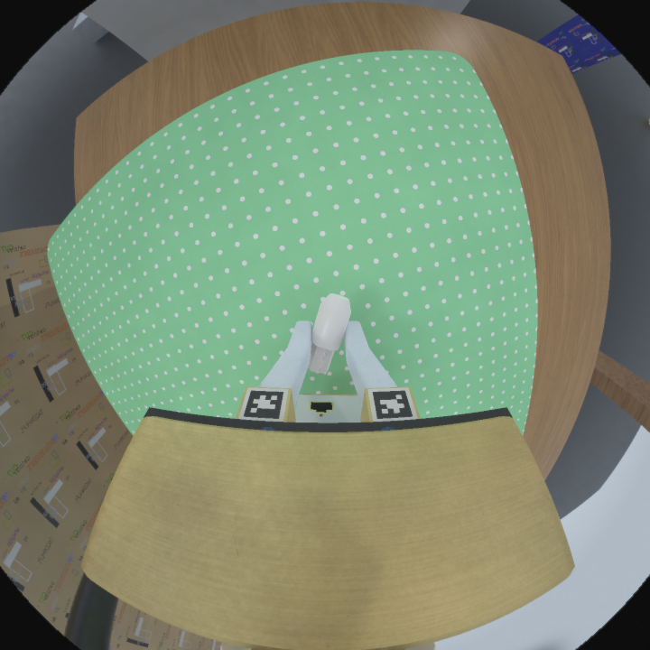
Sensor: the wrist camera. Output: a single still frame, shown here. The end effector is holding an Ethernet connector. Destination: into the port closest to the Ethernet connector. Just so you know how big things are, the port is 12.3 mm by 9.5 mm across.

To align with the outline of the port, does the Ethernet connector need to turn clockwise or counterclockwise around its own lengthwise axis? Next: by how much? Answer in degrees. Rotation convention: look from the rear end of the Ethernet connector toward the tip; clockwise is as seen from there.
17° counterclockwise
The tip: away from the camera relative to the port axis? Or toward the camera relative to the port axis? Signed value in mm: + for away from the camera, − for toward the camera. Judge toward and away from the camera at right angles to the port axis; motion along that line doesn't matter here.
5.0
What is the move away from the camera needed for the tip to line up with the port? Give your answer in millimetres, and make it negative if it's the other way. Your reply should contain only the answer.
-5.0
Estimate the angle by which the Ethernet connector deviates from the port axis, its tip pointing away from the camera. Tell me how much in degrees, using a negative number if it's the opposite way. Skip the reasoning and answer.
-1
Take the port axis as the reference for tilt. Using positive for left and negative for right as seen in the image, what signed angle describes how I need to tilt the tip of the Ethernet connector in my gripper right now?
-15°
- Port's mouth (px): (321, 406)
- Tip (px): (316, 368)
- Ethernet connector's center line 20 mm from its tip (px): (327, 335)
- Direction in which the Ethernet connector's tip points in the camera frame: [-0.28, 0.91, 0.31]
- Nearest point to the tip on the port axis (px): (322, 373)
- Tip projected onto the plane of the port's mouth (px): (316, 400)
